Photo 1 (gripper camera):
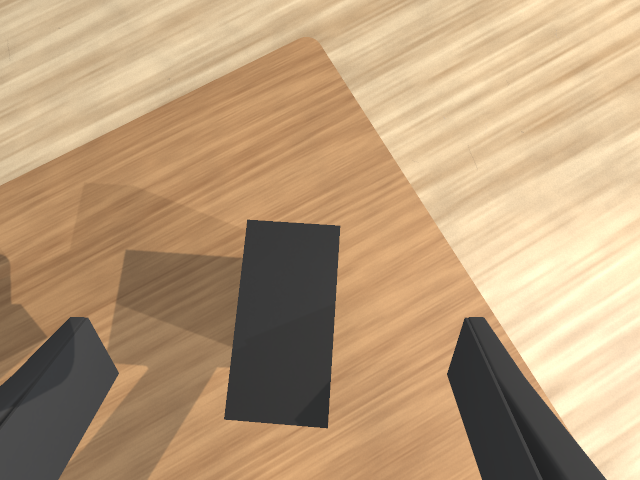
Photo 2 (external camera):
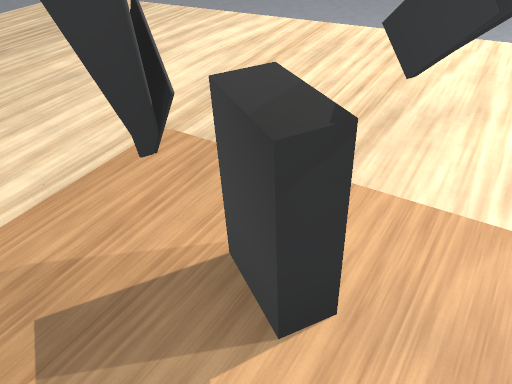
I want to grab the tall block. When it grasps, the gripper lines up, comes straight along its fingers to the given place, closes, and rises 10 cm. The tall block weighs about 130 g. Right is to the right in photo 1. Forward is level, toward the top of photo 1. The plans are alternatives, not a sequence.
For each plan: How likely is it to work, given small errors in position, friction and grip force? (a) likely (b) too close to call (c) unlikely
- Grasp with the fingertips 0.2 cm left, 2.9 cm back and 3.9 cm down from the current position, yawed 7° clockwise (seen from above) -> c
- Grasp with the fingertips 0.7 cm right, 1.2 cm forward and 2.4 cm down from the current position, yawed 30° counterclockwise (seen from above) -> a
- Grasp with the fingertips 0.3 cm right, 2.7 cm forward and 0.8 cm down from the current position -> a
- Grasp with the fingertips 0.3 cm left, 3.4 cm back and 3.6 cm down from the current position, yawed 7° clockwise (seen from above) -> c
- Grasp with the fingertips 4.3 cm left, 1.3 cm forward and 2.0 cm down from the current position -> c
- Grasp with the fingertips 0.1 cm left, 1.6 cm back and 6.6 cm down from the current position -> a
